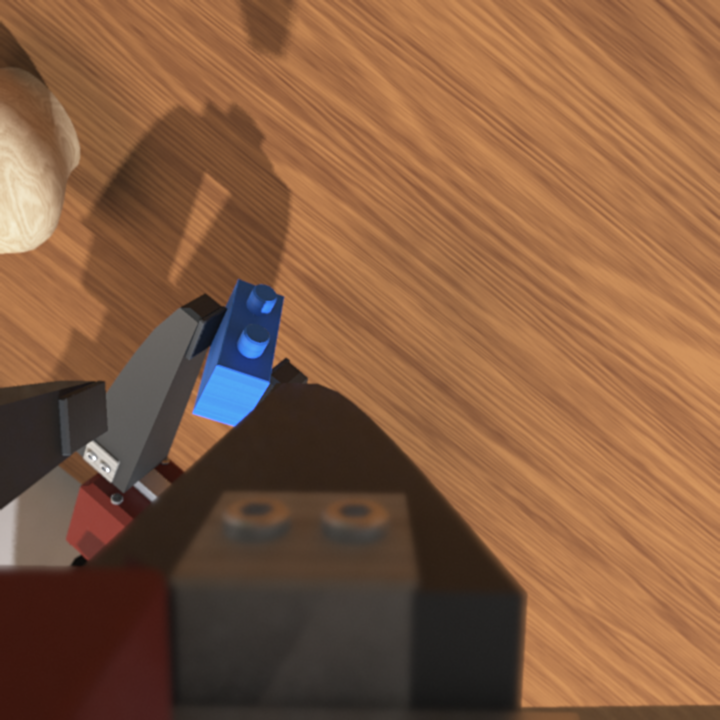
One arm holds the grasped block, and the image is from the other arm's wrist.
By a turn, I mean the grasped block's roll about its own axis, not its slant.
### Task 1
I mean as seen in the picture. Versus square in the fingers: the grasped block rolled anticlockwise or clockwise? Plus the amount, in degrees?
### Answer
30.5° anticlockwise

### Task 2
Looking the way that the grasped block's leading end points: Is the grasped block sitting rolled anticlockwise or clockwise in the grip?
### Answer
Clockwise
